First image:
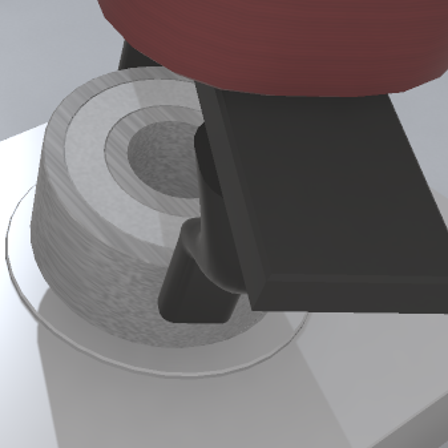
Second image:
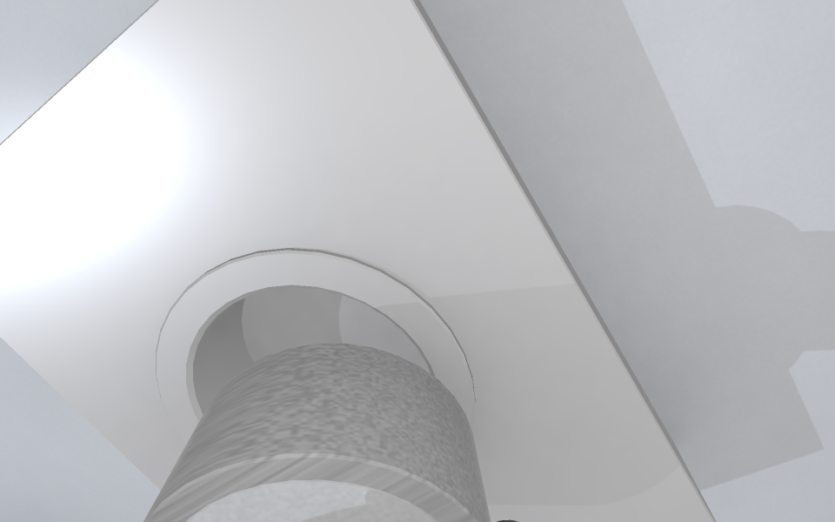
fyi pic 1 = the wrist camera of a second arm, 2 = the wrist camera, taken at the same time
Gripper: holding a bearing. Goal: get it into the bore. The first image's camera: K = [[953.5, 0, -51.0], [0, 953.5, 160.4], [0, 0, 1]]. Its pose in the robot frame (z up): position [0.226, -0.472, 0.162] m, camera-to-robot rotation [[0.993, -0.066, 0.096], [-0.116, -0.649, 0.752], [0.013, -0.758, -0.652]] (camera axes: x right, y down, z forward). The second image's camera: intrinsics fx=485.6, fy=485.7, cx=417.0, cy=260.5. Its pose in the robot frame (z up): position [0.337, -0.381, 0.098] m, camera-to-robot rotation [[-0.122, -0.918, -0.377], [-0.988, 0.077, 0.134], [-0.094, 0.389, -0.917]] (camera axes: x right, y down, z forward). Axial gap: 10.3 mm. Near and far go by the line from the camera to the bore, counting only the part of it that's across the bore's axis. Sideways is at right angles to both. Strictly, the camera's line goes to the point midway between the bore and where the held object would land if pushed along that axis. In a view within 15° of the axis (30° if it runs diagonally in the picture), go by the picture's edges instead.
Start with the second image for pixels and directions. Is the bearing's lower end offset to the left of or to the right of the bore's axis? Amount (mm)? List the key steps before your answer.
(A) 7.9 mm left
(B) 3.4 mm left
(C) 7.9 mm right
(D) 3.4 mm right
Leading end at (338, 462), bore at (311, 402)
Gap along the axis ≈ 10.3 mm
Pushed straight in, it lands at (351, 419)
Its miss has a component of 43.5 px right
Scale that way ≈ 5.49 px/mm
Offset = 43.5 / 5.49 = 7.9 mm
Answer: C

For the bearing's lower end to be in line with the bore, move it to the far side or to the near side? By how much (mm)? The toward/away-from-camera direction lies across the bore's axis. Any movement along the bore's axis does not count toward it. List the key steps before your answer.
The second image: leading end at (338, 462), bore at (311, 402)
The first image: leading end at (154, 239), bore at (157, 250)
Let g be the gap along the axis, d the offset away from the second image's camera, and s the offset to the right in the second image
s ≈ 7.9 mm
In the second image it looks 7.0 mm out along the axis: 0.68 g + 0.73 d - 0.05 s = 7.0
In the first image it looks -1.0 mm across the axis (right is positive): -1.0 d - 0.05 s = -1.0
Solving: g = 10.2 mm, d = 0.6 mm
Answer: Near side, 0.6 mm

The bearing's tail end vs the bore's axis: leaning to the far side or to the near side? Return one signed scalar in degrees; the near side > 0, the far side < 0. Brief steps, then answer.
Leading end at (338, 462)
10 mm back along its center line: (330, 514)
If it were straight, that would be at (321, 515)
The difference has a component of 3.0 px to the near side
At about 4.83 px/mm, that's 3.0 / 4.83 = 0.6 mm
Its tail end leans asin(0.6 / 10) = 3° that way, so its leading end points to the far side
Answer: 3

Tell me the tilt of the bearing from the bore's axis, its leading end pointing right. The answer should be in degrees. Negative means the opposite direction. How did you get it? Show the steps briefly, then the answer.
Leading end at (338, 462)
10 mm back along its center line: (330, 514)
If it were straight, that would be at (321, 515)
The difference has a component of 8.1 px right
At about 6.9 px/mm, that's 8.1 / 6.9 = 1.2 mm
Its tail end leans asin(1.2 / 10) = 7° that way, so its leading end points left
Answer: -7
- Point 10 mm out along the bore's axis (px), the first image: (165, 212)
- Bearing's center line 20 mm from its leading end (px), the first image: (176, 166)
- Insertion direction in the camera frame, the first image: [-0.01, 0.76, 0.65]
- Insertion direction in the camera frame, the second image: [0.09, -0.39, 0.92]
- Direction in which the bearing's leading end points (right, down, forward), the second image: [-0.04, -0.37, 0.93]
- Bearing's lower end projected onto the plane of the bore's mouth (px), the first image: (145, 277)

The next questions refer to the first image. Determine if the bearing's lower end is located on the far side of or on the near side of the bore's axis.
Near side
